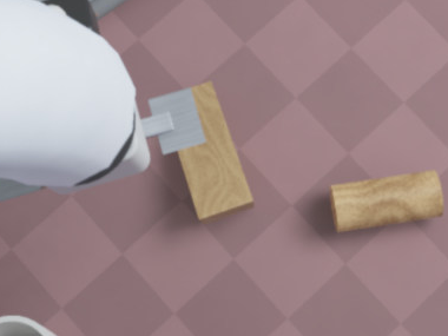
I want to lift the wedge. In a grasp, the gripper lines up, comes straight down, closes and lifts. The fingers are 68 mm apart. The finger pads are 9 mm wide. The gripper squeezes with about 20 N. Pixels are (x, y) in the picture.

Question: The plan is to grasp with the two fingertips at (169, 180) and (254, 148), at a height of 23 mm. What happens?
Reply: It's held firmly, and lifts cleanly.
